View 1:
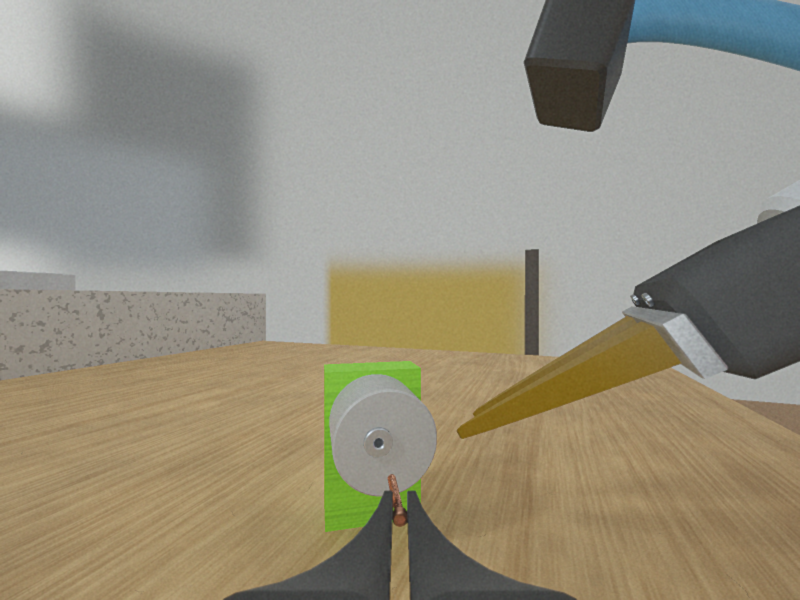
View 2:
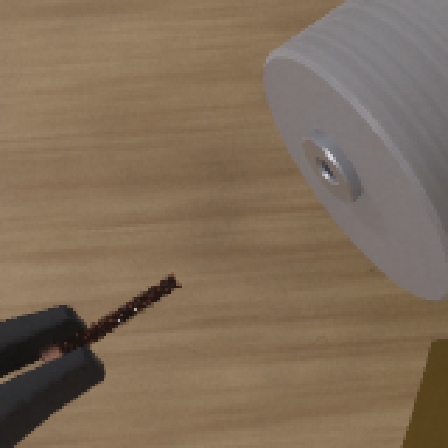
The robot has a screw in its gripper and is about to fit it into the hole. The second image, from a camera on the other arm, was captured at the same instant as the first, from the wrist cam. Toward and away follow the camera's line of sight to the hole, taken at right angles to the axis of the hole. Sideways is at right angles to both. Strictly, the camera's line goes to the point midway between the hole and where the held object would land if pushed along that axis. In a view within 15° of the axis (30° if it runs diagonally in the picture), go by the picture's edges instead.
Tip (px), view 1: (391, 477)
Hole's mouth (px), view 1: (378, 443)
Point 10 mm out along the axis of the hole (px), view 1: (383, 453)
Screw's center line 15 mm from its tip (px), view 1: (397, 503)
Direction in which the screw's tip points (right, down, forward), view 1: [-0.14, -0.06, 0.99]
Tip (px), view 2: (177, 279)
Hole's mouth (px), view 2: (326, 171)
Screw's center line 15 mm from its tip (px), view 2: (91, 334)
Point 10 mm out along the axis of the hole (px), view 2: (275, 208)
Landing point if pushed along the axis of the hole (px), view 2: (324, 172)
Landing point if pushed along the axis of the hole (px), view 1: (377, 445)
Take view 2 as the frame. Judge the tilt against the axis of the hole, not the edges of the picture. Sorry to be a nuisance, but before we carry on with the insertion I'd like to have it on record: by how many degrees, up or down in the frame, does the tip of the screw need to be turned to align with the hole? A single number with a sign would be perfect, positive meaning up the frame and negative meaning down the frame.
+3.2°
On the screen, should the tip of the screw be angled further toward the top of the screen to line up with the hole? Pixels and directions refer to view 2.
Yes
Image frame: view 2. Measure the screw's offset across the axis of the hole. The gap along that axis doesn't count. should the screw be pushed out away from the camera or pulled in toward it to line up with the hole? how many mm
pulled in toward the camera, 1.0 mm
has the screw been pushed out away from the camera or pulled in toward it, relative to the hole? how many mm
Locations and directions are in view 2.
pushed out away from the camera, 1.0 mm
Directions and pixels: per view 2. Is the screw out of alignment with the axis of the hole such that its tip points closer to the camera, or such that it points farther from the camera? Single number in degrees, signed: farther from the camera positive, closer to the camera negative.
-4.8
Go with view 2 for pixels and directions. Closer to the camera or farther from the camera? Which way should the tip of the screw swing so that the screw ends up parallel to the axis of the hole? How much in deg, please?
4.8° farther
